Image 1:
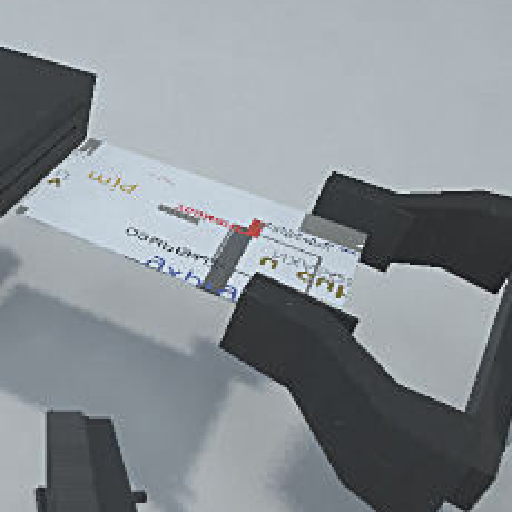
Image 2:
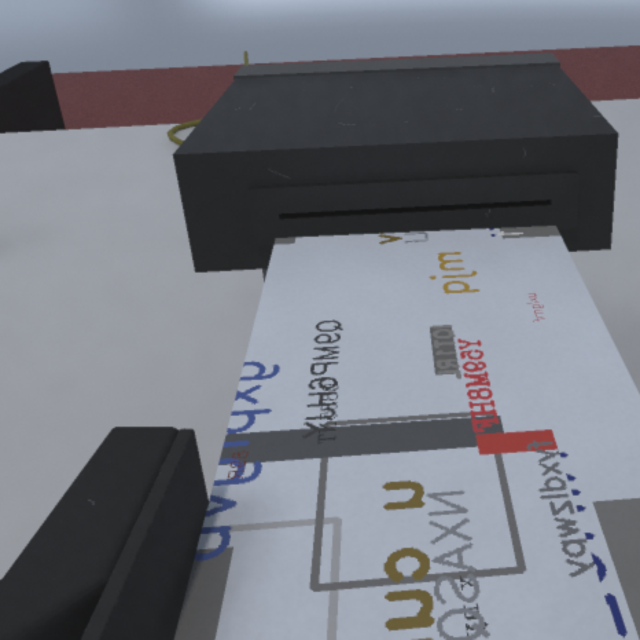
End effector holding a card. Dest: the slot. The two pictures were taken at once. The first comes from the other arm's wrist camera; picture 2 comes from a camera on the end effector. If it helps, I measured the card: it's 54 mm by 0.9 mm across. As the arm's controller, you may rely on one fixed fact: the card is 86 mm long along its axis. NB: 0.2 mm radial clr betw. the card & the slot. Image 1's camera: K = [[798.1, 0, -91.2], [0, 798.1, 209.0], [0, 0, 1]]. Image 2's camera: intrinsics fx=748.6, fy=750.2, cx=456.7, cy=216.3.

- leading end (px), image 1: (55, 172)
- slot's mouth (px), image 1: (38, 159)
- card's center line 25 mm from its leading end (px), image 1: (131, 201)
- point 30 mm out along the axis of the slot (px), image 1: (129, 192)
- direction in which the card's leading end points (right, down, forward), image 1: [-0.83, -0.36, 0.43]
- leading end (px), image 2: (418, 233)
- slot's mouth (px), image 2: (416, 209)
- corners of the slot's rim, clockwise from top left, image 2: (284, 213), (546, 199), (545, 205), (285, 219)
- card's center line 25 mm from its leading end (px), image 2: (426, 302)
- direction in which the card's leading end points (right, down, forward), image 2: [-0.10, -0.43, 0.90]
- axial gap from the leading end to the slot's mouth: 6.1 mm
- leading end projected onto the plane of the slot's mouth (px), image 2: (417, 220)
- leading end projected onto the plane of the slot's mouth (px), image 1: (37, 166)

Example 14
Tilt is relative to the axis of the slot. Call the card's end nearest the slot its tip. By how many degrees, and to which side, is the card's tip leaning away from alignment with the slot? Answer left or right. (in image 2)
2 degrees, left

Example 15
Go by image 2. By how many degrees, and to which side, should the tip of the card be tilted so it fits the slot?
2° to the right

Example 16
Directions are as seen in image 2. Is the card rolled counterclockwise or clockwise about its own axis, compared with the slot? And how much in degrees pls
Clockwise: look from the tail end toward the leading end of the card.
1° clockwise

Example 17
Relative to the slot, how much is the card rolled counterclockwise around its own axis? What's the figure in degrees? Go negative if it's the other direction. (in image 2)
-1

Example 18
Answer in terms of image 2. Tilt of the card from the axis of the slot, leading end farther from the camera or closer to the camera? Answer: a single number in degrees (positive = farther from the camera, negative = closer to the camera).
-2

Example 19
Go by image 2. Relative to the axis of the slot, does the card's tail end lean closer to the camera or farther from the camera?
farther

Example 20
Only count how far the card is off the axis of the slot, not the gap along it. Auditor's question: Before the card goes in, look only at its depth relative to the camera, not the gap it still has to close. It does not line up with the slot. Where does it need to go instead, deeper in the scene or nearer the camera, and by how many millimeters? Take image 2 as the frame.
Nearer the camera, 2.4 mm
